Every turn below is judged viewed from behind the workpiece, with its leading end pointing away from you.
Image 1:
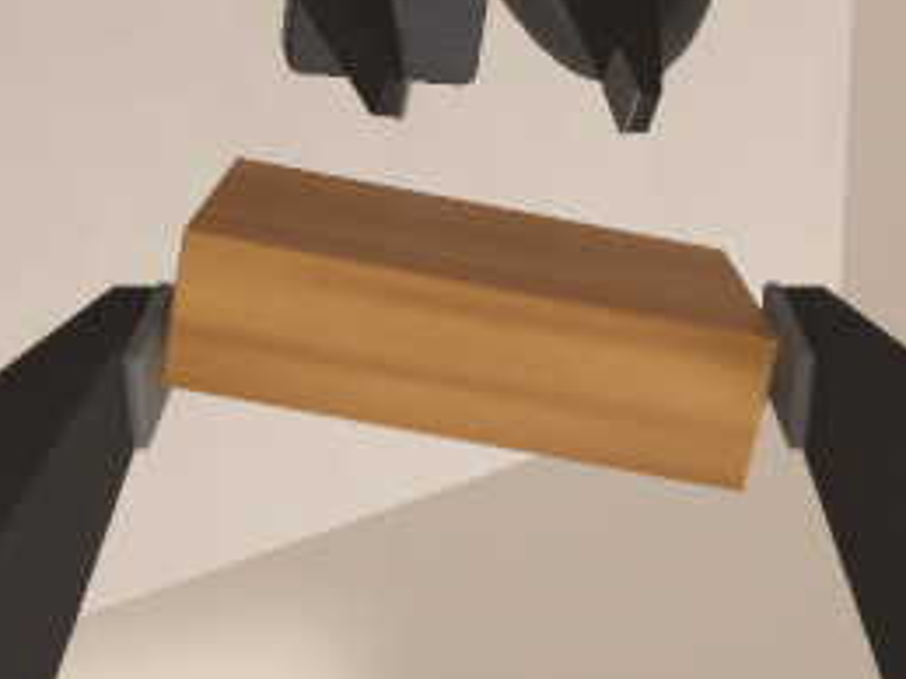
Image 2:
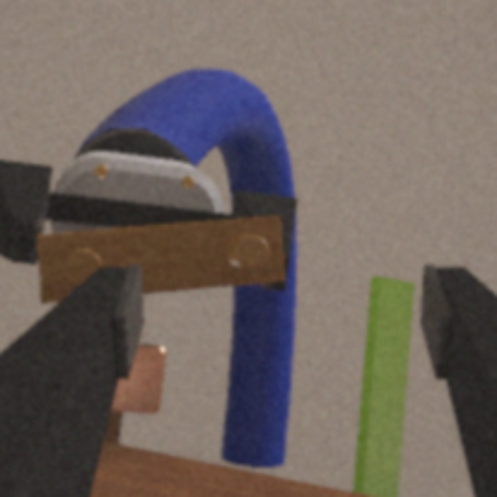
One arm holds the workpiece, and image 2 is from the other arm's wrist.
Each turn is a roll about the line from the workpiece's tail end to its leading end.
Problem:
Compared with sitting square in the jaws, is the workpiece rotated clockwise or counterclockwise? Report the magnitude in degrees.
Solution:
Clockwise, 11.1°
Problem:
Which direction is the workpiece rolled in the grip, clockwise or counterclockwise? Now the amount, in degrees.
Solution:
Clockwise, 11.1°
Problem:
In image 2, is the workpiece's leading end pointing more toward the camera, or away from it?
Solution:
Toward
